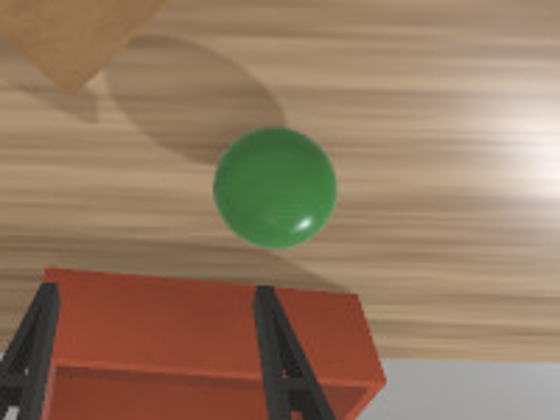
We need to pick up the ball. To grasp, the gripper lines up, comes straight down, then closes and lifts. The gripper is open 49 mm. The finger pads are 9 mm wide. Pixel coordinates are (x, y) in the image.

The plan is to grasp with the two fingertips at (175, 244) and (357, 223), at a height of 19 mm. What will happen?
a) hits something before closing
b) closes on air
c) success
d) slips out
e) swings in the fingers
d
